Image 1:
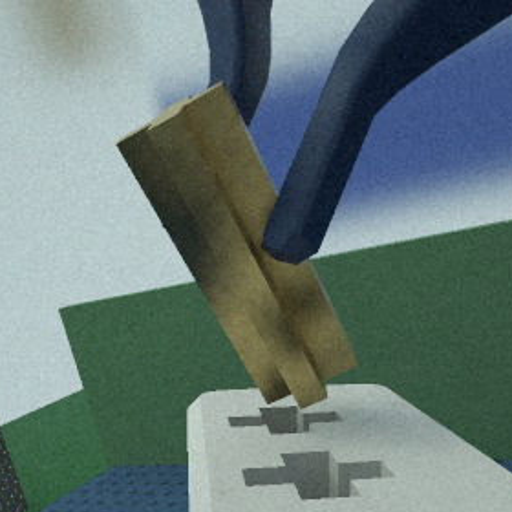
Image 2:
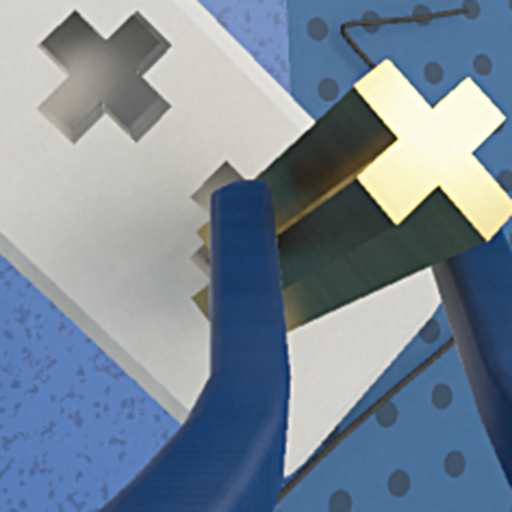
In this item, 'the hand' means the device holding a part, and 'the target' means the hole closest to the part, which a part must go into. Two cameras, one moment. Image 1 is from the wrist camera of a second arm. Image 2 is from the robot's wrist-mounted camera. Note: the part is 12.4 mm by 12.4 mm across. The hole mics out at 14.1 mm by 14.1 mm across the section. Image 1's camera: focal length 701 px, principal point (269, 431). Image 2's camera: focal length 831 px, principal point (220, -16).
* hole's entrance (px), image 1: (284, 419)
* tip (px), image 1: (311, 378)
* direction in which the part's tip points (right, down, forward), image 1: [0.45, 0.75, 0.49]
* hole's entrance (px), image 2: (255, 224)
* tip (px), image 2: (248, 272)
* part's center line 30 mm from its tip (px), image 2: (399, 170)
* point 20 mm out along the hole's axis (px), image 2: (311, 286)
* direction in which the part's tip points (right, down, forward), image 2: [-0.32, 0.51, 0.80]
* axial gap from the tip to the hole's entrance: 4.8 mm
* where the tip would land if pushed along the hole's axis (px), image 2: (238, 258)
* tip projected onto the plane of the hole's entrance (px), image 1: (311, 415)

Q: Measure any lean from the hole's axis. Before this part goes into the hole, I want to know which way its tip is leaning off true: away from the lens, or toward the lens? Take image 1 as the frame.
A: Away from the lens

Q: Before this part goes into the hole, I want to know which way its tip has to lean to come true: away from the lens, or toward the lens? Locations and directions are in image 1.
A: Toward the lens

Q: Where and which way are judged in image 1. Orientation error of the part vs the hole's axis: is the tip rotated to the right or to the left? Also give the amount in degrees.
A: right, 25°

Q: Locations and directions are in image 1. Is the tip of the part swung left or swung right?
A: It's swung right.

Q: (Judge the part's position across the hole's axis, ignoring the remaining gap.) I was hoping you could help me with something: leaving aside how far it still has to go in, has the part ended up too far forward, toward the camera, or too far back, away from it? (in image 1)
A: back

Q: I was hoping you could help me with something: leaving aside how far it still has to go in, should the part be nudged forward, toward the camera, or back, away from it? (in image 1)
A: forward

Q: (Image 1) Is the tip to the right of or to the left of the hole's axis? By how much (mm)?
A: right, 3.4 mm

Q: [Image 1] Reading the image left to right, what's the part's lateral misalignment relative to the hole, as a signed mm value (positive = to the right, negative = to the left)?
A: +3.4 mm

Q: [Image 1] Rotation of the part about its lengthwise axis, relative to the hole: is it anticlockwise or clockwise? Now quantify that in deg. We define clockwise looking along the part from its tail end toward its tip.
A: clockwise, 11°

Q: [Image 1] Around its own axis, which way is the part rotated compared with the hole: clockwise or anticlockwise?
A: clockwise
